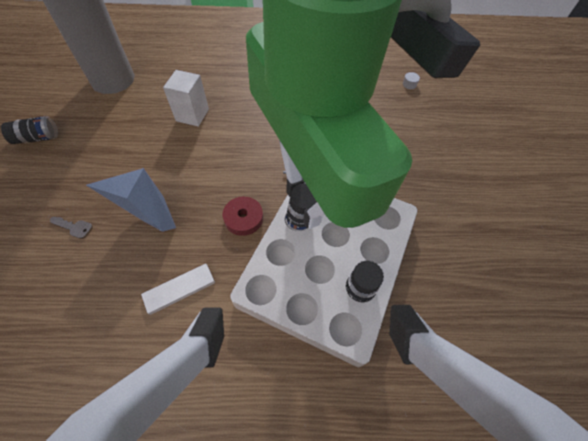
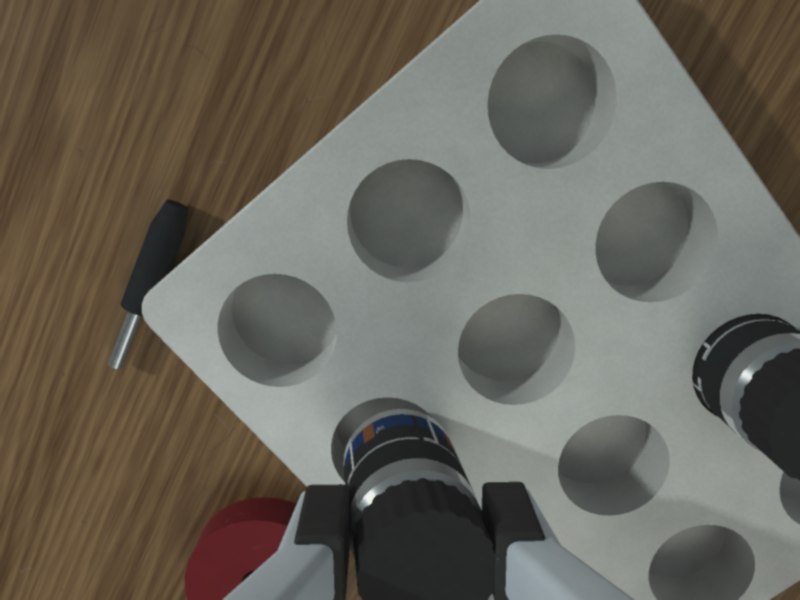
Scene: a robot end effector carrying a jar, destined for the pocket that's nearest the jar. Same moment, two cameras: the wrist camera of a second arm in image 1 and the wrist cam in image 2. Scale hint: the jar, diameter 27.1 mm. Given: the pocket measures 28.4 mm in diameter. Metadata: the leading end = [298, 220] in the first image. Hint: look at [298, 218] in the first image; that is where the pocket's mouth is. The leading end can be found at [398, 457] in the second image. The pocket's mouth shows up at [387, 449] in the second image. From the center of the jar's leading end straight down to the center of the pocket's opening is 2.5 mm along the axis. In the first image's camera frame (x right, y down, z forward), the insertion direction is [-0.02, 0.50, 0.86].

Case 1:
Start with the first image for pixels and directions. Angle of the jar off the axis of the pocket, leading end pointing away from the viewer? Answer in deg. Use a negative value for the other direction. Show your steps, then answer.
If it were straight, the jar would be seen about 30° from end-on
It's seen about 27° from end-on
Its tail end leans 30 - 27 = 3° toward the viewer, so its leading end points away from the viewer
Answer: 3

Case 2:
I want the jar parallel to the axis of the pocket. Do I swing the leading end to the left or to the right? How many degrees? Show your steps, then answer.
Leading end at [298, 220]
30 mm back along its center line: [302, 205]
If it were straight, that would be at [299, 204]
The difference has a component of 2.9 px to the right
At about 1.08 px/mm, that's 2.9 / 1.08 = 2.7 mm
Its tail end leans asin(2.7 / 30) = 5° that way, so its leading end points to the left
Answer: Right, 5 deg

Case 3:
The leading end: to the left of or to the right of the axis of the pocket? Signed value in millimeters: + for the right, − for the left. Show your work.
Leading end at [298, 220], pocket at [298, 218]
Gap along the axis ≈ 2.5 mm
Pushed straight in, it lands at [298, 221]
Its miss has a component of 0.5 px to the right
Scale that way ≈ 0.99 px/mm
Offset = 0.5 / 0.99 = 0.5 mm
Answer: 0.5

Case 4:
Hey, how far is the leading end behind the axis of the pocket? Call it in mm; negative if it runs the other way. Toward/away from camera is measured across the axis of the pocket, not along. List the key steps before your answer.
The first image: leading end at [298, 220], pocket at [298, 218]
The second image: leading end at [398, 457], pocket at [387, 449]
Let g be the gap along the axis, d the offset away from the first image's camera, and s the offset to the right in the first image
s ≈ 0.6 mm
In the first image it looks -1.1 mm out along the axis: 0.5 g + 0.87 d = -1.1
In the second image it looks 1.9 mm out along the axis: 0.47 g - 0.43 d - 0.77 s = 1.9
Solving: g = 2.5 mm, d = -2.7 mm
Answer: -2.7

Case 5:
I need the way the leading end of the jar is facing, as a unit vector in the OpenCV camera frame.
[-0.11, 0.45, 0.89]

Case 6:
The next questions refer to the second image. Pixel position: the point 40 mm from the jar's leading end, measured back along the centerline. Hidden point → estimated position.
[421, 548]

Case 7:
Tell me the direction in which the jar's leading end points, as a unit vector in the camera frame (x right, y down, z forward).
[-0.10, -0.21, 0.97]

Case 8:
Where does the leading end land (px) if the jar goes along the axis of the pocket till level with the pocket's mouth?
[397, 452]
